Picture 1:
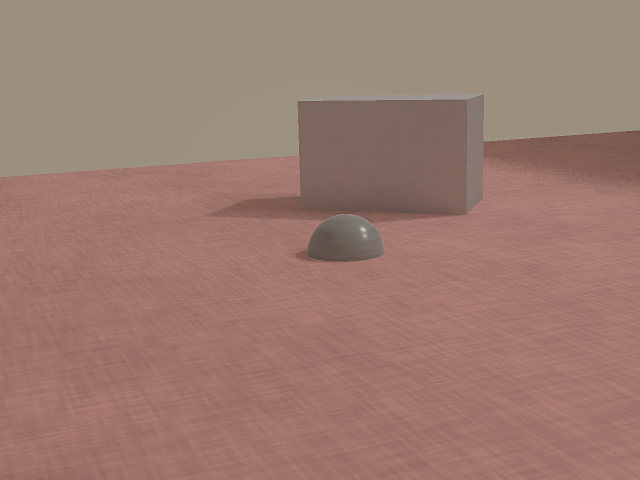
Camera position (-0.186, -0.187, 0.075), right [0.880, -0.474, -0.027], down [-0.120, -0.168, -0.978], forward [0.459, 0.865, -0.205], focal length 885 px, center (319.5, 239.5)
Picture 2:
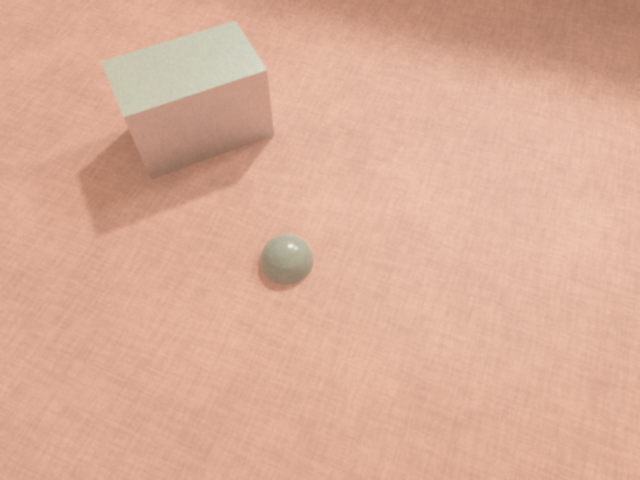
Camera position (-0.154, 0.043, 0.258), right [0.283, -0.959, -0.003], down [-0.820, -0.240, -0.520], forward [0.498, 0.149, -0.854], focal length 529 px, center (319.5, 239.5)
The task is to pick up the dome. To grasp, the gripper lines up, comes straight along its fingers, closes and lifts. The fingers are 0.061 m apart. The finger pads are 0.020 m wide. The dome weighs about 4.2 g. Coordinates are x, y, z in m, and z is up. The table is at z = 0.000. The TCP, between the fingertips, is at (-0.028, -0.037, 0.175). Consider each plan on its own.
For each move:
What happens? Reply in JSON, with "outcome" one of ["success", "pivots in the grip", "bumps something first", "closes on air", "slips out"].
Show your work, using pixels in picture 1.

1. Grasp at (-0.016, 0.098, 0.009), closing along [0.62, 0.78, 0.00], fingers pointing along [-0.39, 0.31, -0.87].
Open fingertips: (351, 245) and (372, 214)
Their height above the table: 0.009 m
Way in: clear.
The fingers overlap it by 0.004 m from their tips.
They meet a corner or a slope.
That's too steep for friction to hold.
Answer: {"outcome": "slips out"}

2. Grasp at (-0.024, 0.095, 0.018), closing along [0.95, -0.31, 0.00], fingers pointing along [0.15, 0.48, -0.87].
Open fingertips: (267, 215) and (427, 206)
Their height above the table: 0.018 m
Way in: clear.
Between the pads: nothing. They close 0.004 m short of it.
Answer: {"outcome": "closes on air"}
